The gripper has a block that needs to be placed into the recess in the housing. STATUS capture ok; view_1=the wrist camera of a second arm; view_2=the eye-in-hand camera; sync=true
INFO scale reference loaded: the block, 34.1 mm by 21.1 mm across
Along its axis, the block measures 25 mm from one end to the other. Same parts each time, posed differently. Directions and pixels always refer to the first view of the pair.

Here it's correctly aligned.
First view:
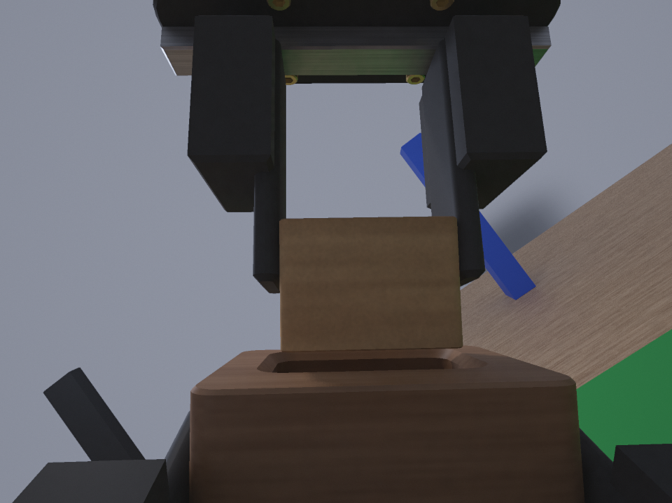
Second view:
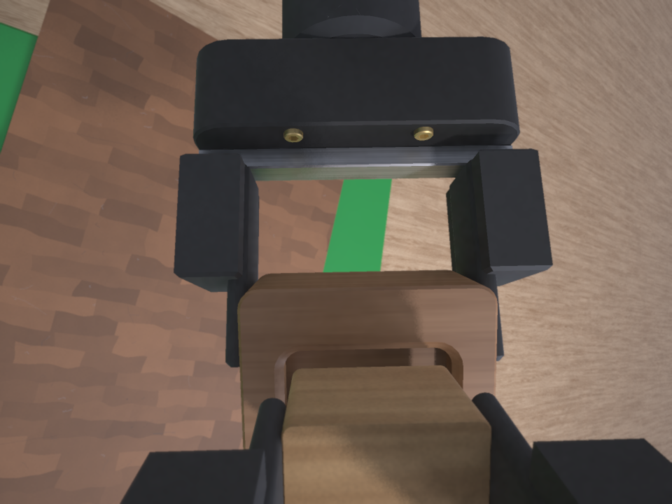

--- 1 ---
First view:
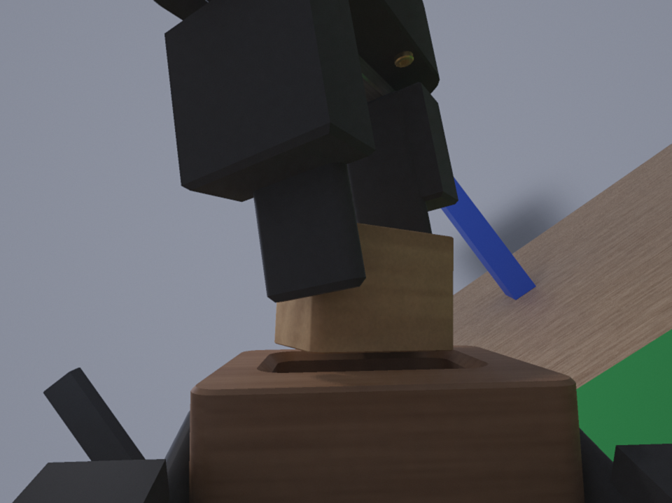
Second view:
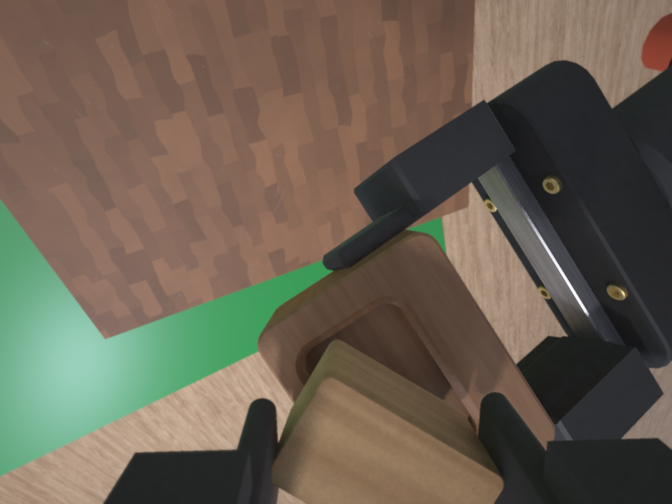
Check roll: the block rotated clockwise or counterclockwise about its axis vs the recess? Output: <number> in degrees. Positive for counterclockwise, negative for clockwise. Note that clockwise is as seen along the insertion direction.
27
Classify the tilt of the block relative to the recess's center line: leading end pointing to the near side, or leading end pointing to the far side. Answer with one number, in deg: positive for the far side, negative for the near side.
-1
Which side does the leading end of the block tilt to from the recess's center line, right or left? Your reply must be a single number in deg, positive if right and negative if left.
-3
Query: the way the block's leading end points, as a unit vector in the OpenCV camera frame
[-0.04, 0.99, -0.12]
